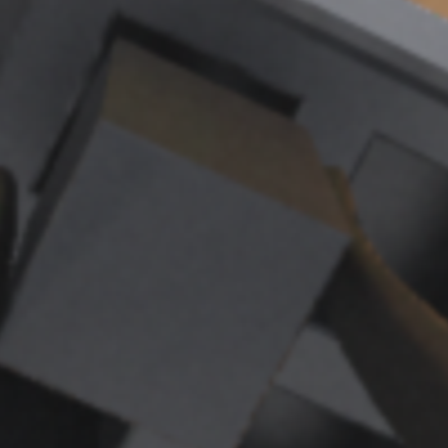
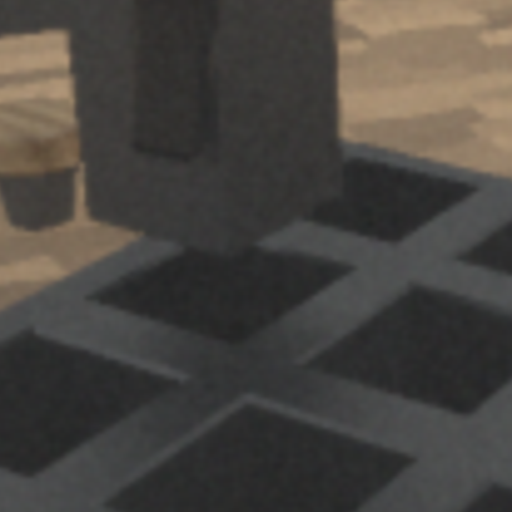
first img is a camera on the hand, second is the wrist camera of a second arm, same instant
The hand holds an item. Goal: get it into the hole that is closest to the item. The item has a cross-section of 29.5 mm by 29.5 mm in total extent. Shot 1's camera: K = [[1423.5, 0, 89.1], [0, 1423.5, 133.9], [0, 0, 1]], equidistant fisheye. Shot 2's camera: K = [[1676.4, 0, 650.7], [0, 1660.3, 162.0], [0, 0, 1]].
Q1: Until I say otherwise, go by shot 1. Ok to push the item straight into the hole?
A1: Yes. It's lined up and straight, so push it straight in.
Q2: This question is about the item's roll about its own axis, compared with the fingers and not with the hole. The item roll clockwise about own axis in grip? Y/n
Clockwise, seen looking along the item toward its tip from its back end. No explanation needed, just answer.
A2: Yes
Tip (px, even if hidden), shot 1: [166, 174]
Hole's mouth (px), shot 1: [166, 149]
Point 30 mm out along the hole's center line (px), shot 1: [167, 205]
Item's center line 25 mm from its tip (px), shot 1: [166, 226]
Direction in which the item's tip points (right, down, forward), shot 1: [0.05, -0.23, 0.97]
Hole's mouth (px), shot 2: [223, 282]
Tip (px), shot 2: [218, 207]
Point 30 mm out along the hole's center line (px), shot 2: [211, 119]
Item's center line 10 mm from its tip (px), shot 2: [214, 153]
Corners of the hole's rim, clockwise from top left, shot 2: [89, 297], [213, 229], [351, 267], [235, 342]
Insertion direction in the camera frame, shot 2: [-0.03, 0.92, 0.39]
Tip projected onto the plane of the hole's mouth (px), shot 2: [224, 282]
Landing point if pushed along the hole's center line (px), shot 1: [166, 149]
